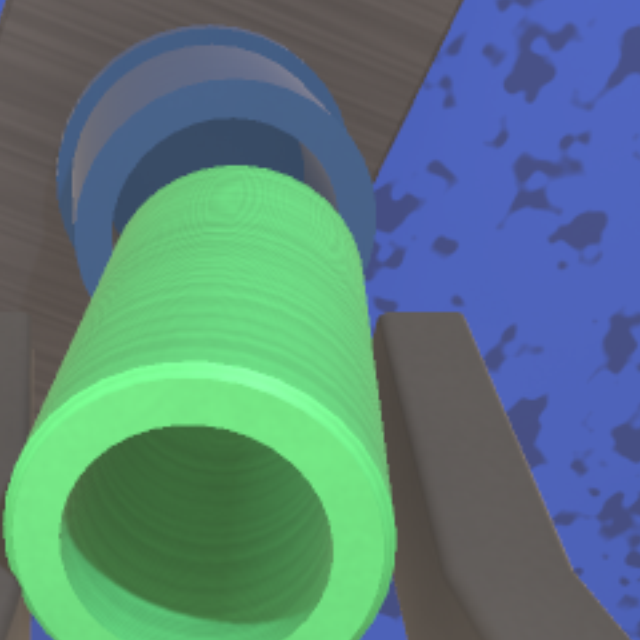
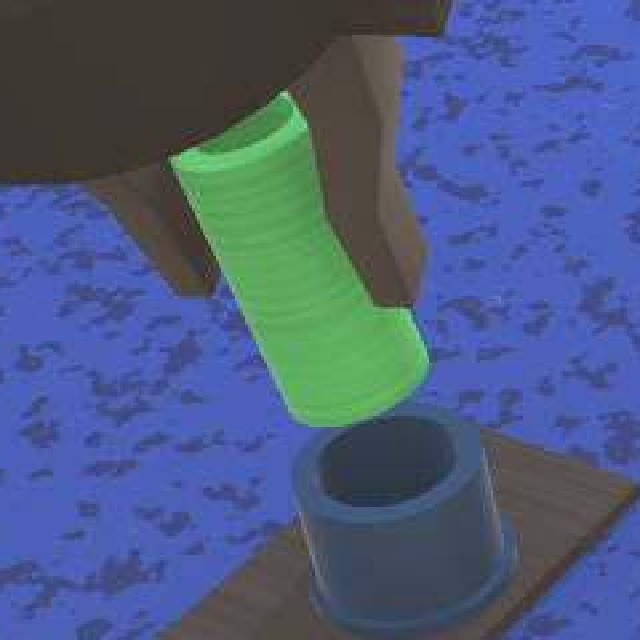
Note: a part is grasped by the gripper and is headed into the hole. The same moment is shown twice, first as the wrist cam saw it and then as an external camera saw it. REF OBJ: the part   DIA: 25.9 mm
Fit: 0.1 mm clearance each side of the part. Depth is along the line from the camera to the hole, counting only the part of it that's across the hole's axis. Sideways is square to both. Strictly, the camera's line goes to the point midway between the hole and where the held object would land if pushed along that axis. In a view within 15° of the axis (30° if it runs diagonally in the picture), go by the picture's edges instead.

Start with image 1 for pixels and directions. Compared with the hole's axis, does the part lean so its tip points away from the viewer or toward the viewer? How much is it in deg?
Away, 4°
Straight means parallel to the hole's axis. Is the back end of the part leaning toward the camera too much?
Yes
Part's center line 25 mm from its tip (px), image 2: (305, 265)
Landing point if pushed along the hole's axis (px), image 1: (213, 238)
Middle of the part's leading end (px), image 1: (234, 290)
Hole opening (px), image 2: (386, 460)
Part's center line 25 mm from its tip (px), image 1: (219, 384)
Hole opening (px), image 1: (225, 232)
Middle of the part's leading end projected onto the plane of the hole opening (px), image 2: (378, 462)
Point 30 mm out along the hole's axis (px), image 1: (263, 323)
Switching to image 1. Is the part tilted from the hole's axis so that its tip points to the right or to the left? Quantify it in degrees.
Right, 9°
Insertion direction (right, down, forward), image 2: [0.05, 0.78, 0.62]
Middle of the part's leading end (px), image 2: (358, 381)
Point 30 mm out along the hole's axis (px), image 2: (353, 327)
